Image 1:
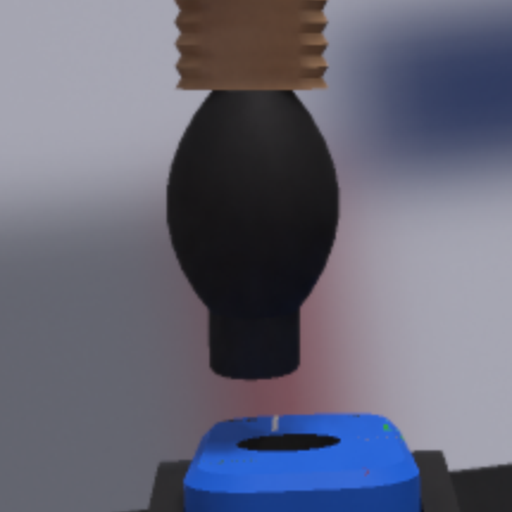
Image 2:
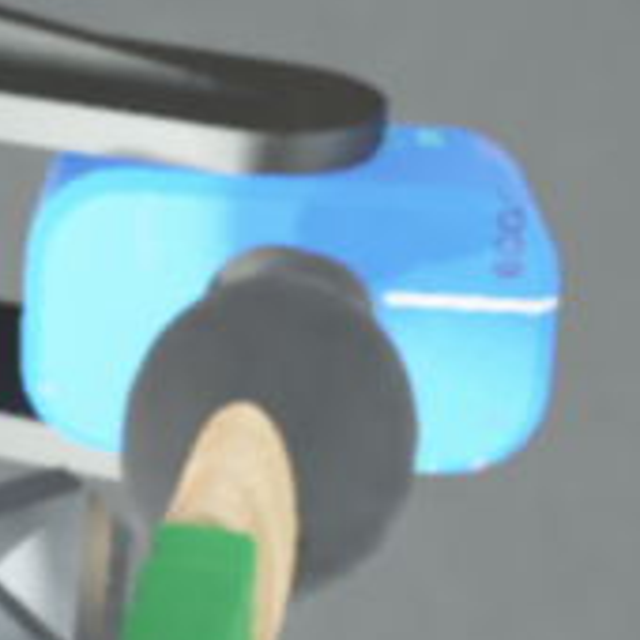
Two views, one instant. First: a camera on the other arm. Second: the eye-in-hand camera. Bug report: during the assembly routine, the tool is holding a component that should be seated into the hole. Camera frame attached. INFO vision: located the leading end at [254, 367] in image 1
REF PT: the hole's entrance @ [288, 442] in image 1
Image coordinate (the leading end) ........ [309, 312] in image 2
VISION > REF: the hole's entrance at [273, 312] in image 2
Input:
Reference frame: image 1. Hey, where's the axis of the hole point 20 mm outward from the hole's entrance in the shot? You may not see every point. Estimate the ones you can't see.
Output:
[283, 254]

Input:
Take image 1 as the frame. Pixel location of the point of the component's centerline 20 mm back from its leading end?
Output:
[253, 185]

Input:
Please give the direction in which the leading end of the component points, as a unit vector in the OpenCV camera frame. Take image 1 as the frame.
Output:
[0.00, 0.99, 0.12]

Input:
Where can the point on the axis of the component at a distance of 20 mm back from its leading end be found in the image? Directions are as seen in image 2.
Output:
[265, 447]

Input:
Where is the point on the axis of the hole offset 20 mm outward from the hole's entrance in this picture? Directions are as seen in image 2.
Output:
[279, 436]

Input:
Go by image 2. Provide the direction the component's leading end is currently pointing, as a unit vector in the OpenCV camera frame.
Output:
[0.18, -0.21, 0.96]

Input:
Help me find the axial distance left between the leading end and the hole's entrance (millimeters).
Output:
8

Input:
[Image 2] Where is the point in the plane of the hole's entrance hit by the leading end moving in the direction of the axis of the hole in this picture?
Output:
[305, 270]

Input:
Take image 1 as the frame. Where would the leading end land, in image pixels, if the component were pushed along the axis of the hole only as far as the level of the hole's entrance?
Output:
[256, 440]

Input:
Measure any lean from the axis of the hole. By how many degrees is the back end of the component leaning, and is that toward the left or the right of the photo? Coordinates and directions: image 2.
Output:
10°, toward the left.

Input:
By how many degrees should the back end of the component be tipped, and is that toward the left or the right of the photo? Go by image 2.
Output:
10°, toward the right.

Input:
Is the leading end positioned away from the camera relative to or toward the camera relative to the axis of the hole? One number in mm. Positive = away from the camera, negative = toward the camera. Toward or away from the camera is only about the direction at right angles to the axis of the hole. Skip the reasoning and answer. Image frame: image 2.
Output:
-3

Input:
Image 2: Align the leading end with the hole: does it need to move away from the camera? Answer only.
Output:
Yes

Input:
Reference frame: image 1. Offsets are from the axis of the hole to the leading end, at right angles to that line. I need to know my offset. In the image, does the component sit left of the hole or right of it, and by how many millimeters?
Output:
Left of it, 3 mm

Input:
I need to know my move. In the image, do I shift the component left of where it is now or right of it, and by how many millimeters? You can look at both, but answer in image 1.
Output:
Right of it, 3 mm
